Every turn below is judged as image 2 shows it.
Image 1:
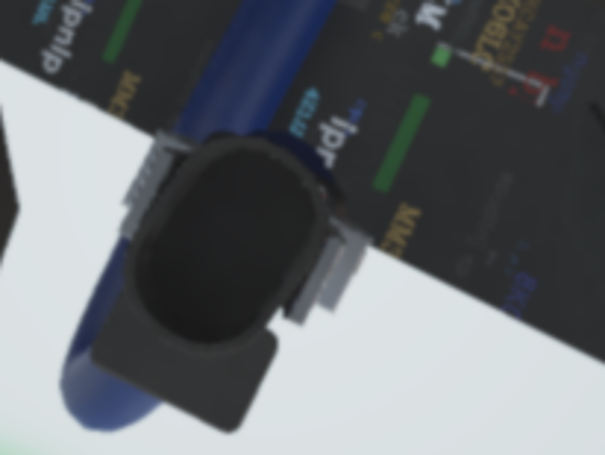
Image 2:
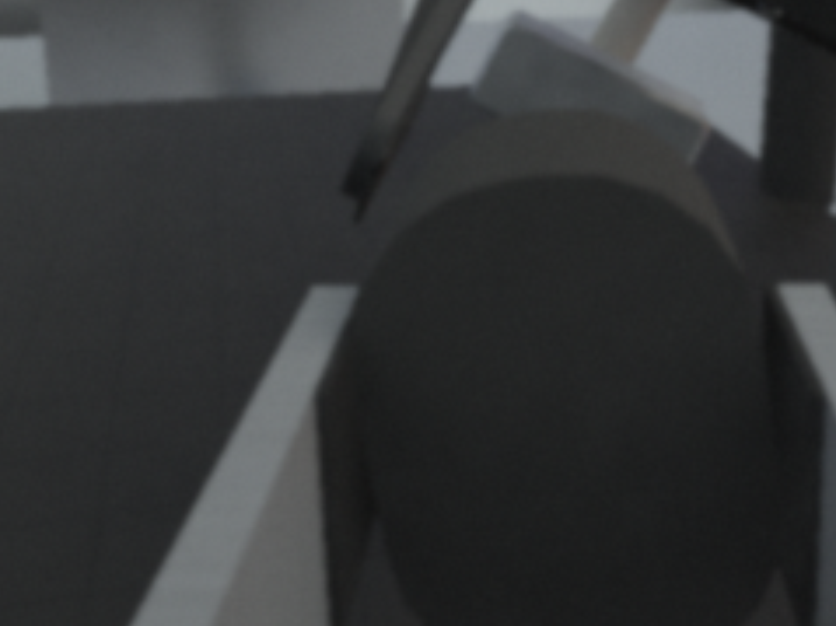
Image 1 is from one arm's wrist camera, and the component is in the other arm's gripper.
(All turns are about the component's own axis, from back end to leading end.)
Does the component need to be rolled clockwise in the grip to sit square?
yes
